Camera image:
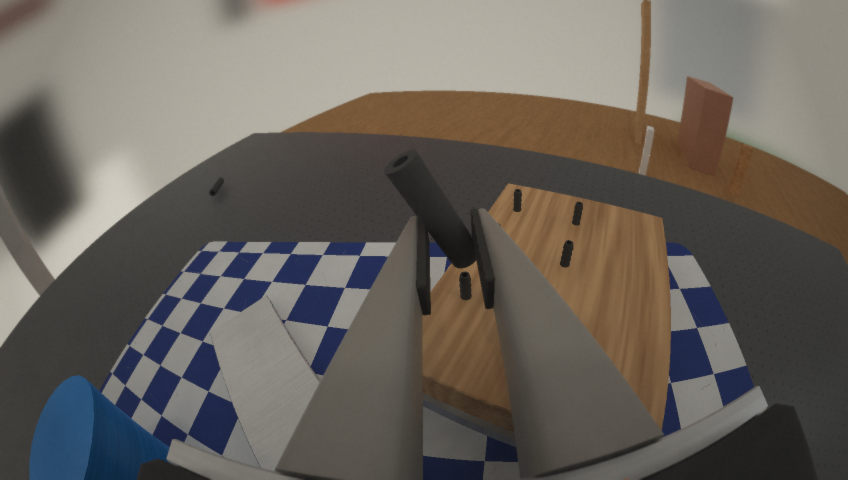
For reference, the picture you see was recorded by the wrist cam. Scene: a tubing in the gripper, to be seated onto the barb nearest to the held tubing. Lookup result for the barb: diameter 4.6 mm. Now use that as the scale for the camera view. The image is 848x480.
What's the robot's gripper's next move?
Tilt the tubing's tail end 23° right and 3° away from the camera, pivoting on its lower end. Shift the tubing 0.8 mm left and 4.2 mm away from the camera. Then push it straight on.
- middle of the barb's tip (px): x=464, y=274
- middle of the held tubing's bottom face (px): x=466, y=256
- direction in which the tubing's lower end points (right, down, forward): [0.51, 0.66, 0.55]
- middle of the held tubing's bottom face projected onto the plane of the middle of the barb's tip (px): x=467, y=282
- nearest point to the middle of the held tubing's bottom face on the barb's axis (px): x=463, y=248
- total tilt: 23°
